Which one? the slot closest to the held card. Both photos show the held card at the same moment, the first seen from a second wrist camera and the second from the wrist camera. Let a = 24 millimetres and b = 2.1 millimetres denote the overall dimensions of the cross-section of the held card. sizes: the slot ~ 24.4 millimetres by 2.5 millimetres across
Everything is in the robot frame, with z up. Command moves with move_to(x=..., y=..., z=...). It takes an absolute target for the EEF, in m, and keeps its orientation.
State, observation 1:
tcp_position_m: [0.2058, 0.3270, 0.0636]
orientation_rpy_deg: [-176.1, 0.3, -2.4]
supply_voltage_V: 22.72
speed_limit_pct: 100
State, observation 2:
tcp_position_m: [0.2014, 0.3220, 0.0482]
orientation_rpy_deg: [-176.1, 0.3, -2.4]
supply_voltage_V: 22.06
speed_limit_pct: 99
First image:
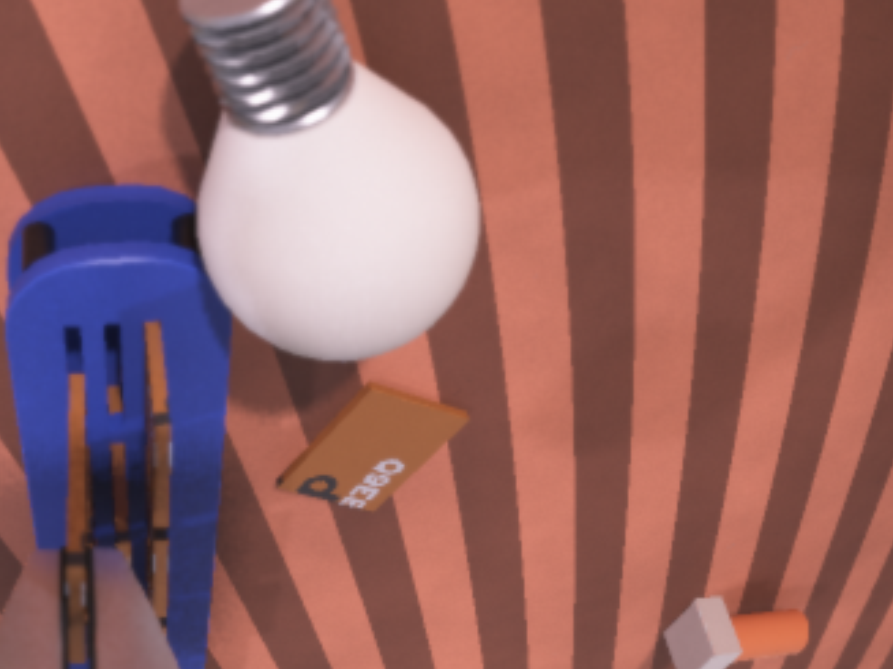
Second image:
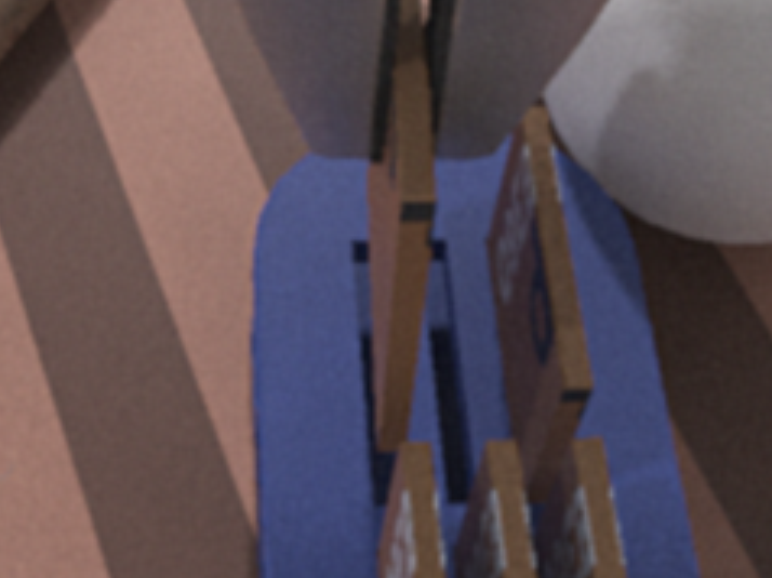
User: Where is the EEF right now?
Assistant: [0.2014, 0.3220, 0.0482]

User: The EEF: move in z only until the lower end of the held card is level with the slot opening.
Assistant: move_to(x=0.2014, y=0.3220, z=0.0390)

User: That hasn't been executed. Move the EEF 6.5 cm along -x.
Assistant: move_to(x=0.1364, y=0.3220, z=0.0482)
